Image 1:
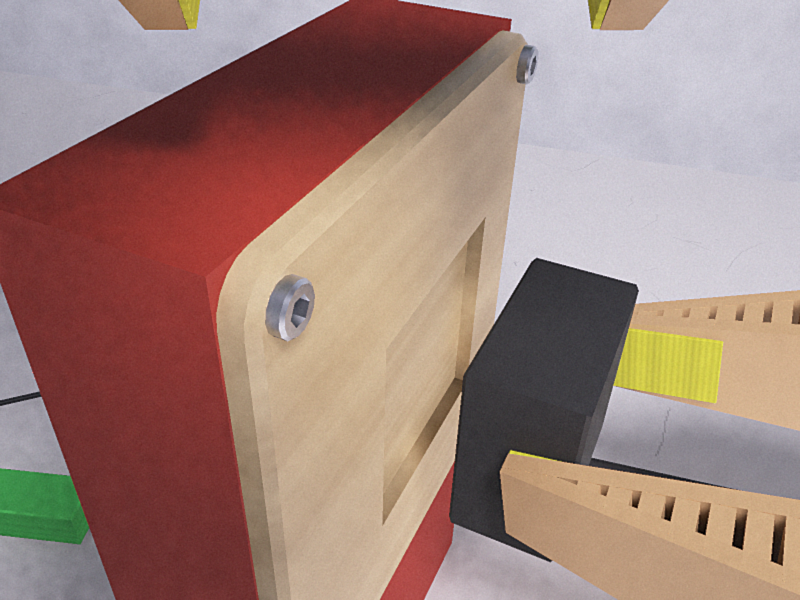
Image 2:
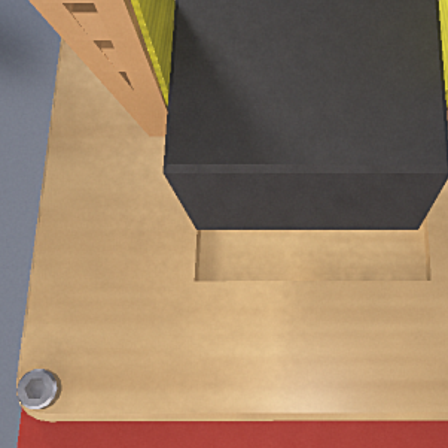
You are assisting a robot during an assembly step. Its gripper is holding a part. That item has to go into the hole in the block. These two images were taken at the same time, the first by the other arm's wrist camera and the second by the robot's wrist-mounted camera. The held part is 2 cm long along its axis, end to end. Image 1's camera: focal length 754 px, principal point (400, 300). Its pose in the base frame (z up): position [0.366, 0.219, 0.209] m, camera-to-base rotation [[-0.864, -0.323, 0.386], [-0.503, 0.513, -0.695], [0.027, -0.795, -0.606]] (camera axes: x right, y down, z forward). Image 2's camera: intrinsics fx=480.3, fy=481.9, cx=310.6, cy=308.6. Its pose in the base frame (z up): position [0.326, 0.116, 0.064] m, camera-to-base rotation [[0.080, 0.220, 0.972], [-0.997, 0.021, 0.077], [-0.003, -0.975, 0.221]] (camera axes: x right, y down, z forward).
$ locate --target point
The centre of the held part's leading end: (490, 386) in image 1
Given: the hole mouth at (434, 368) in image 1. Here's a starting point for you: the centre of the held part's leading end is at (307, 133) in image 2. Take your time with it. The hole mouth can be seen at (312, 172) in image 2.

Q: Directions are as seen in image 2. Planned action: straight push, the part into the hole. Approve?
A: Yes. It's lined up and straight, so slide it straight in.
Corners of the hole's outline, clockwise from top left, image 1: (485, 216), (467, 381), (382, 526), (386, 349)
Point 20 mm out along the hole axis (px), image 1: (535, 402)
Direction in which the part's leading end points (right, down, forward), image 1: [-0.90, -0.28, 0.33]
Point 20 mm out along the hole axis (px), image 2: (313, 108)
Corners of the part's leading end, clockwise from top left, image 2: (211, 46), (403, 47), (412, 227), (202, 227)
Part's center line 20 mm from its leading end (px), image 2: (307, 45)
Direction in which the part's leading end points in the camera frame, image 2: [-0.01, 0.22, 0.97]
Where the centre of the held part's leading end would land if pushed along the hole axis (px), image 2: (307, 167)
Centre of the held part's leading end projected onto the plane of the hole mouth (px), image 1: (433, 367)
